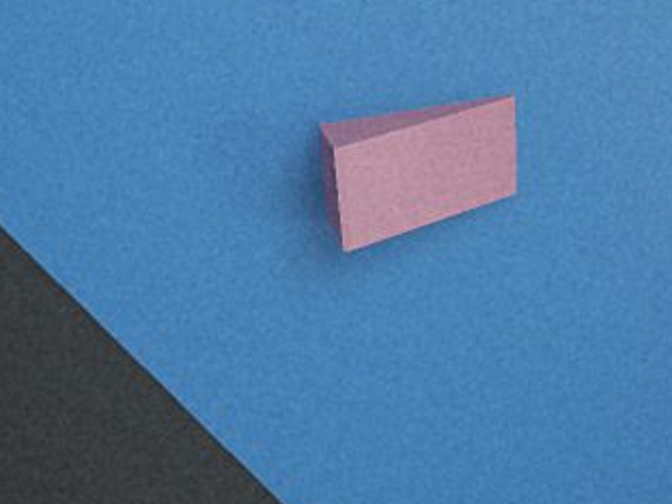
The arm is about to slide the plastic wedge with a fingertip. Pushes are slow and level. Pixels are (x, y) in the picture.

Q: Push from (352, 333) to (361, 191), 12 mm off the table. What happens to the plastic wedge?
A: It slides, and turns clockwise by about 25° (seen from above).
